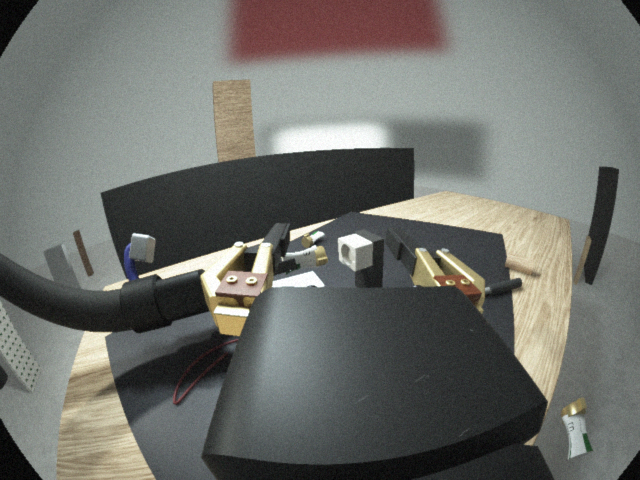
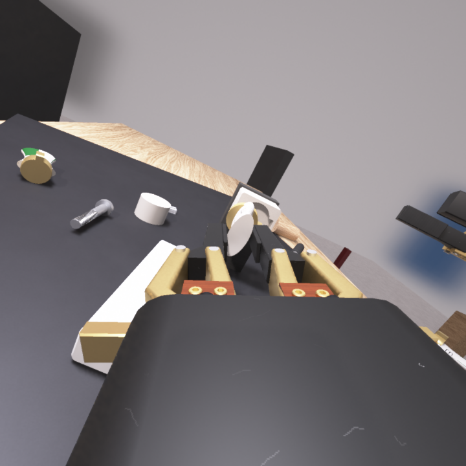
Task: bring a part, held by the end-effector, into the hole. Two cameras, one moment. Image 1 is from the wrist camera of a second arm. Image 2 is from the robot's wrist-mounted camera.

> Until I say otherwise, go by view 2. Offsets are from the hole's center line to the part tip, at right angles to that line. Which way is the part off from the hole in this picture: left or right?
left
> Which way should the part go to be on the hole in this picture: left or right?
right
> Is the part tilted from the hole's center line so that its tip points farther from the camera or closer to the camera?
farther
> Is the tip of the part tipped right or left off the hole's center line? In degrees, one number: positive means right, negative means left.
5
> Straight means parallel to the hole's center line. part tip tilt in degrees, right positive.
5
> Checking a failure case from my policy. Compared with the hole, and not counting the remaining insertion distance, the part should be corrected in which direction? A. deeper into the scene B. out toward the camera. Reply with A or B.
A
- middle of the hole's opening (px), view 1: (346, 254)
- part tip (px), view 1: (323, 255)
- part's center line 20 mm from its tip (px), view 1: (307, 258)
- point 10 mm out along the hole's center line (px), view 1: (339, 256)
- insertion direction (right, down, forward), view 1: [0.88, -0.22, 0.42]
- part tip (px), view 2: (242, 217)
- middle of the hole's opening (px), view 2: (254, 217)
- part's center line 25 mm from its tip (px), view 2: (240, 225)
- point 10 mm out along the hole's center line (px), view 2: (255, 220)
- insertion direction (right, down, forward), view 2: [-0.01, -0.35, 0.94]
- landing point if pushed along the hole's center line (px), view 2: (240, 209)
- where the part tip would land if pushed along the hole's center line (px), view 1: (340, 250)
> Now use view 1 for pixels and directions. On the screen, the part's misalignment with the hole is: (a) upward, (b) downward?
(a) upward
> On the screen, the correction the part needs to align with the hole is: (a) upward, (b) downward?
(b) downward
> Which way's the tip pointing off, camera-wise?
Toward the camera.
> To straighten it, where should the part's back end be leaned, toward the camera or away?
It should be leaned toward the camera.
